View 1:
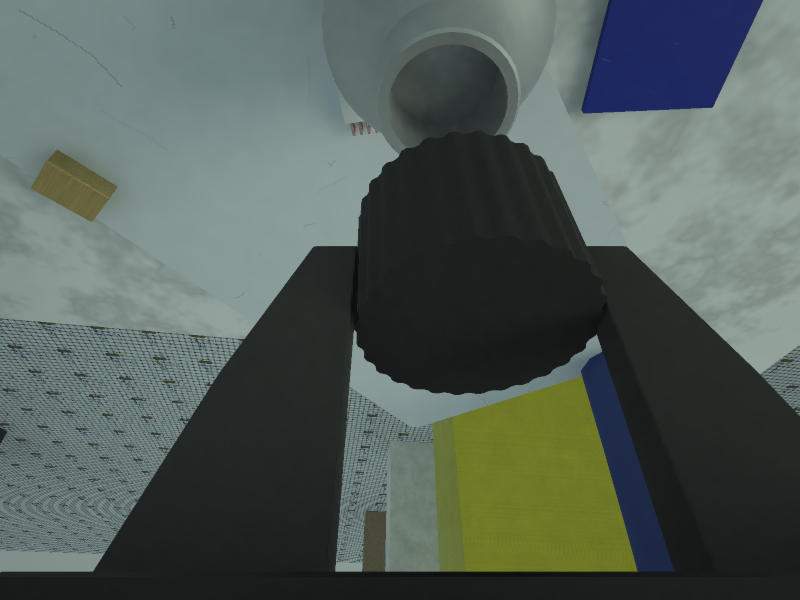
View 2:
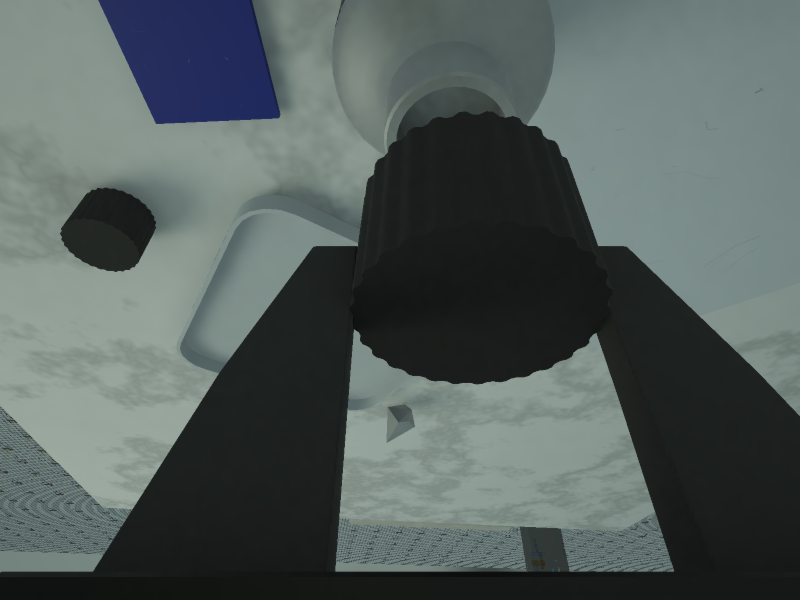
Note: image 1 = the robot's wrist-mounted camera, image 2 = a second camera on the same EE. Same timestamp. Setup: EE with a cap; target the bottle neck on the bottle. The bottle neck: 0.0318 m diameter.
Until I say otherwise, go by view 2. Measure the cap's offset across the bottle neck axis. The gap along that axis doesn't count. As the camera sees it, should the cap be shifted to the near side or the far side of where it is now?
the far side
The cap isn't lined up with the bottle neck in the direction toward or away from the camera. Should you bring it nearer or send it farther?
Farther
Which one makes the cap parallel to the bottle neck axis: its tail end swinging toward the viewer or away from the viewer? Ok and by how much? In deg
0°
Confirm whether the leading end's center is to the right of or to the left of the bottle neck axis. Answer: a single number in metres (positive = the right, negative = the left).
0.001
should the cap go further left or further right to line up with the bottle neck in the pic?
further left
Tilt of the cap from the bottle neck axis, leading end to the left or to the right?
right
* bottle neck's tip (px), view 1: (447, 107)
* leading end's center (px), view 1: (458, 223)
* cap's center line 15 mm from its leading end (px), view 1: (469, 282)
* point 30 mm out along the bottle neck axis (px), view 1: (458, 189)
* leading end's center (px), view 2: (466, 208)
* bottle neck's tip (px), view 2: (452, 142)
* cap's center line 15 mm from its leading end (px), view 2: (472, 269)
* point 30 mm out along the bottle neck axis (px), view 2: (463, 226)
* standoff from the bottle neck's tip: 0.032 m
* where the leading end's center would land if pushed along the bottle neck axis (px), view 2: (453, 118)
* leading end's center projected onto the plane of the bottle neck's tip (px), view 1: (446, 132)
